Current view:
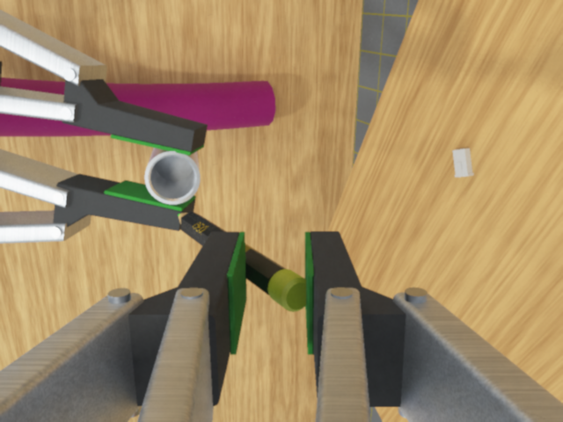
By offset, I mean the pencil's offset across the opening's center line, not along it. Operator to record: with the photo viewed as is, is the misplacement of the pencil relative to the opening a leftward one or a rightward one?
Rightward
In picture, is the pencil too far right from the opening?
Yes
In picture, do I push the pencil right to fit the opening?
No
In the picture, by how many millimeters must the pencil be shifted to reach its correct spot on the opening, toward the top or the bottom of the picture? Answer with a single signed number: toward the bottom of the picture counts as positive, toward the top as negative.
-15 mm
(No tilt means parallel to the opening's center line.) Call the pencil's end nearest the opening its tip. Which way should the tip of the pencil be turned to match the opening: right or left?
Right
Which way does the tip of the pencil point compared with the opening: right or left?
Left
